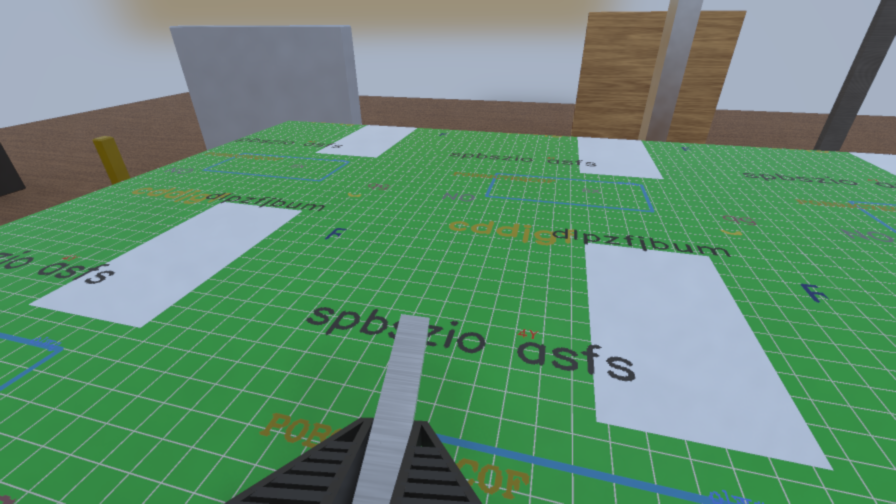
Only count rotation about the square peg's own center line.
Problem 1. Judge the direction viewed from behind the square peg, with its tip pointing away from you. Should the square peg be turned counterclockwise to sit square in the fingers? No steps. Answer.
yes

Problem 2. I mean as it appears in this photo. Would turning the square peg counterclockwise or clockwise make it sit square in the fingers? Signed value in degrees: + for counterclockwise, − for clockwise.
7

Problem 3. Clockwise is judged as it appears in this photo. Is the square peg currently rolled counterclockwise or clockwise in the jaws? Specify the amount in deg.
clockwise, 7°
